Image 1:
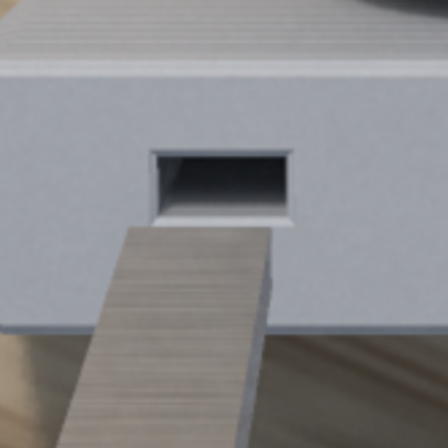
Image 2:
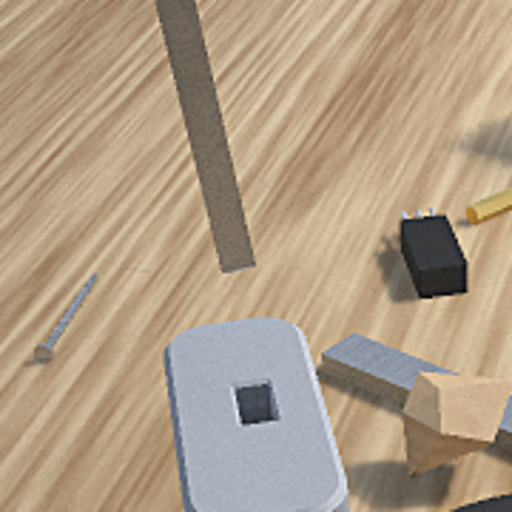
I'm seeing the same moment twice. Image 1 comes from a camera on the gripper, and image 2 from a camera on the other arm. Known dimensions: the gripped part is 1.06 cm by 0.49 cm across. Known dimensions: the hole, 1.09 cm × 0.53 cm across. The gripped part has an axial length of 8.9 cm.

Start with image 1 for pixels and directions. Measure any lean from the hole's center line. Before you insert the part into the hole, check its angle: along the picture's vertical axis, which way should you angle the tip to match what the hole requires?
Down

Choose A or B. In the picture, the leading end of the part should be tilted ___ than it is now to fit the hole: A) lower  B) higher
A

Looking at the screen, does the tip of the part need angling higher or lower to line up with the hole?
Lower
